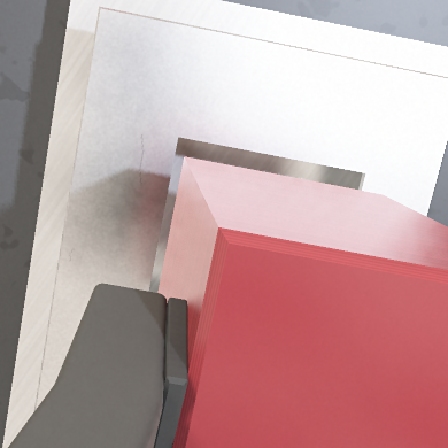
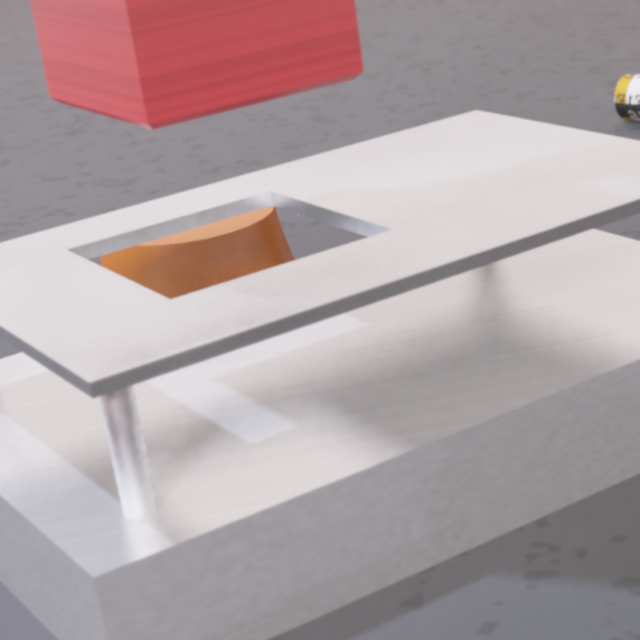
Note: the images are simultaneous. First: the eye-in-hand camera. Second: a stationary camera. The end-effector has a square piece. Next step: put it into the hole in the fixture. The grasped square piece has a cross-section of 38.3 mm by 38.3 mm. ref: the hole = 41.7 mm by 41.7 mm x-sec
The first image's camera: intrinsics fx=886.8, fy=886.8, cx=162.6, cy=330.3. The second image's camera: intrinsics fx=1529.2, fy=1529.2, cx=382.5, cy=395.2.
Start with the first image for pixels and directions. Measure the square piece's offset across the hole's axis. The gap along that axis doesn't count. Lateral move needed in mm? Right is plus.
1 mm
